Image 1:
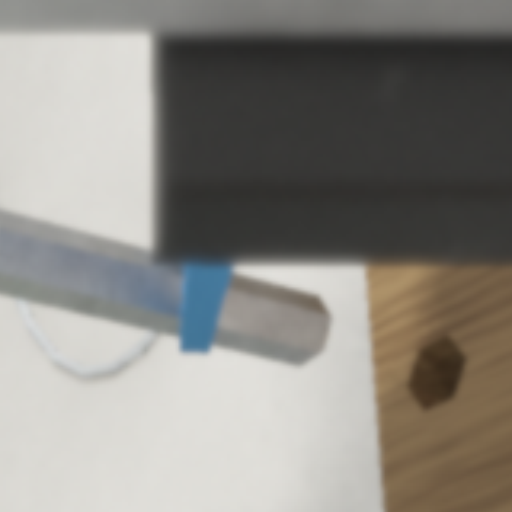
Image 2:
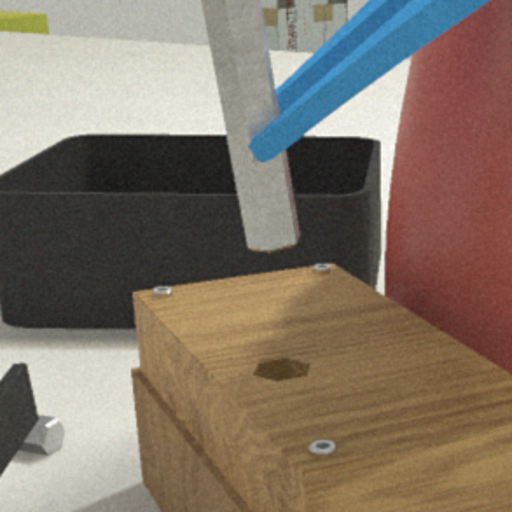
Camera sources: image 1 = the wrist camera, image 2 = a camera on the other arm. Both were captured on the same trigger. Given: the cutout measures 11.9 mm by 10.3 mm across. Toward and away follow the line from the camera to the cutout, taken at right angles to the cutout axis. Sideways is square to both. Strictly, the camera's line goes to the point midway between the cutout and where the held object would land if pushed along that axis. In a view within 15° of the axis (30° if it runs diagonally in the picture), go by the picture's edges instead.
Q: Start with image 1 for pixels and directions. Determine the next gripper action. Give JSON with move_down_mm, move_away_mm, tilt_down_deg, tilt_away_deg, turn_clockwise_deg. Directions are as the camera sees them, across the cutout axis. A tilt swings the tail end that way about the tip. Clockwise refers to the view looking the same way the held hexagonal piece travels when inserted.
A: {"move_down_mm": 0.1, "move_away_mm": -0.3, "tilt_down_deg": -3, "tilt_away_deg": -7, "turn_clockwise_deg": 0}
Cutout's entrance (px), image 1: (436, 373)
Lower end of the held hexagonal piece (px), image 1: (313, 332)
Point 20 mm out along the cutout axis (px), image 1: (338, 341)
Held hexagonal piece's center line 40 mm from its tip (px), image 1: (54, 265)
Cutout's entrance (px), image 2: (282, 369)
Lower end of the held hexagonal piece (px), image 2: (274, 244)
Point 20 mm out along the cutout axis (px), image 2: (277, 269)
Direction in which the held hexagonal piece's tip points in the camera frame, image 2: [0.11, 0.90, 0.42]
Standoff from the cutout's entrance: 25 mm
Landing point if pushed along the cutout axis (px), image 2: (280, 369)
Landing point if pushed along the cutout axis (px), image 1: (434, 372)

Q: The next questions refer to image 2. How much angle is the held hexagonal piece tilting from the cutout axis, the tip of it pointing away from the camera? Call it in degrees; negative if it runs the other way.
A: 1.4
